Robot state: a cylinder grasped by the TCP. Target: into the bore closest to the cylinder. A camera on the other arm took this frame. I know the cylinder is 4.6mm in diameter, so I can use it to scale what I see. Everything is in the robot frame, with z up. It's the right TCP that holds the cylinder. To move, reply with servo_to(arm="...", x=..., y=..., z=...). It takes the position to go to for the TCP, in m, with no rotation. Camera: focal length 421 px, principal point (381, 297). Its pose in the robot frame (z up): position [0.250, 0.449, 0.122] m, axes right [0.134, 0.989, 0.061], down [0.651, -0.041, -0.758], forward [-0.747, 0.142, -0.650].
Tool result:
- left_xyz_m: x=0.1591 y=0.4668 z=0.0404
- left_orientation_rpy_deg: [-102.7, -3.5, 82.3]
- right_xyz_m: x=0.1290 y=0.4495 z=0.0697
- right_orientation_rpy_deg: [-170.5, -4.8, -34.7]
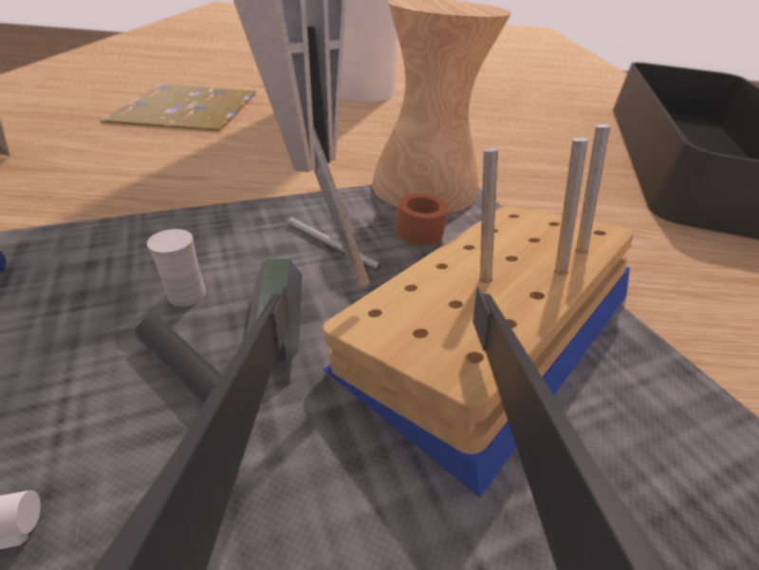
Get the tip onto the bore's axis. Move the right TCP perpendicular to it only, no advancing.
servo_to(arm="right", x=0.1339, y=0.4520, z=0.0709)
